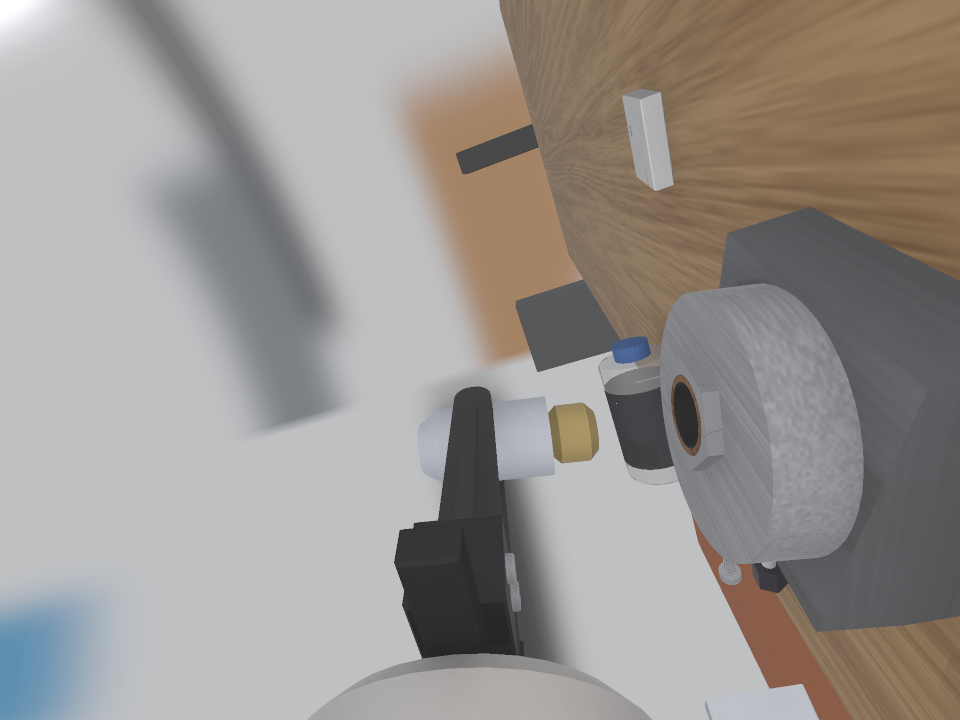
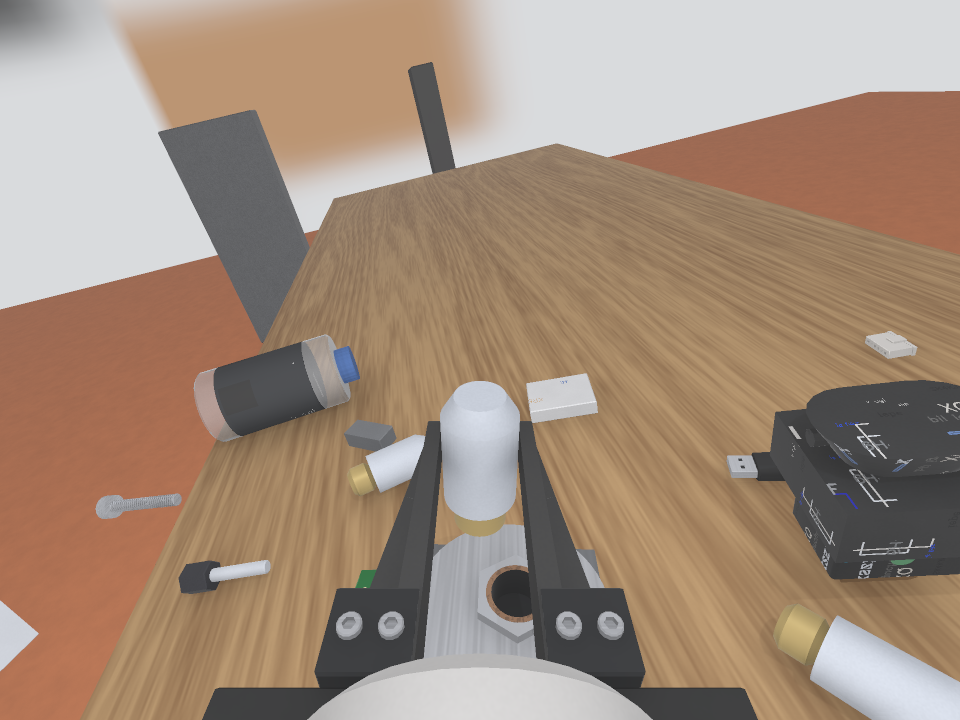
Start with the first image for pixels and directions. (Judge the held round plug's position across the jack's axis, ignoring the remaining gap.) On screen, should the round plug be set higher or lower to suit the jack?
higher

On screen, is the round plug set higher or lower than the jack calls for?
lower

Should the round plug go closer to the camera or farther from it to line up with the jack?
Closer
